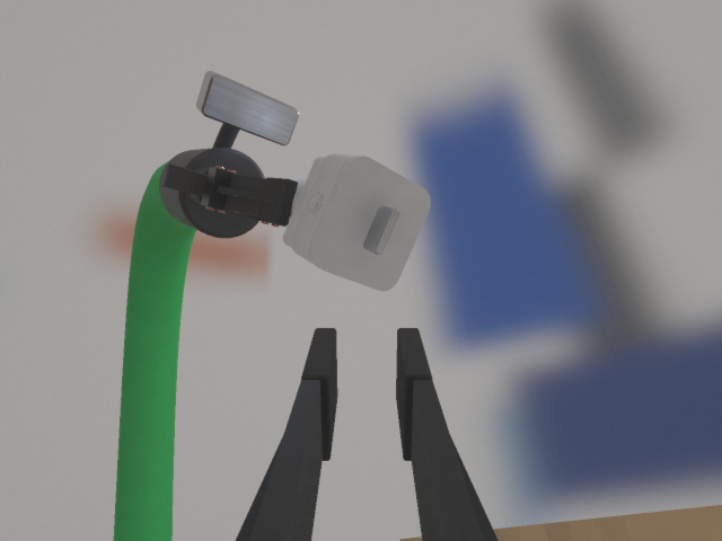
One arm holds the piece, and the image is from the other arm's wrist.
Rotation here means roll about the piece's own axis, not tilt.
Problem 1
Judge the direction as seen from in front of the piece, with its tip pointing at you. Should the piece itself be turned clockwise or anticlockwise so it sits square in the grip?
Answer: Anticlockwise

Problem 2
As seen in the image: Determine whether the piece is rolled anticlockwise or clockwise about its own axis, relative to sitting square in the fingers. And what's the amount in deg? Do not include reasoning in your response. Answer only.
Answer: 7° clockwise

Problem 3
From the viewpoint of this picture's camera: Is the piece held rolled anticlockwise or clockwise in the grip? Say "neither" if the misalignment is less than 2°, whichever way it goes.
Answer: Clockwise
